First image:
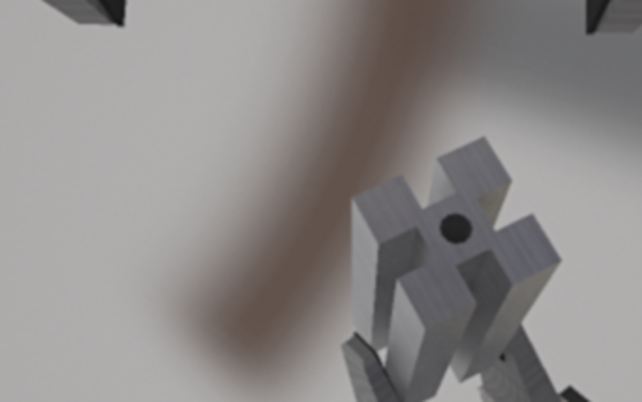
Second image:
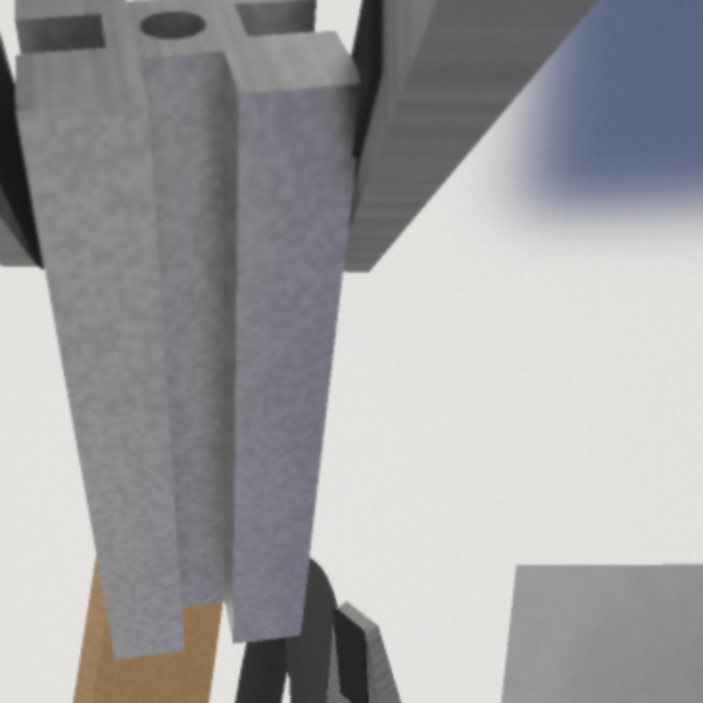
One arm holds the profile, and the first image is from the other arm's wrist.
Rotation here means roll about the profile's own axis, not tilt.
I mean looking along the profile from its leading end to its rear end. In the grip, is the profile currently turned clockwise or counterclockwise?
clockwise
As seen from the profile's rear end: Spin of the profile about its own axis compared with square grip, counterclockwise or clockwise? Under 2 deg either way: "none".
counterclockwise
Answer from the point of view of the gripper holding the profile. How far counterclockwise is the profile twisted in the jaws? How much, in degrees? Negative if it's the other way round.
10
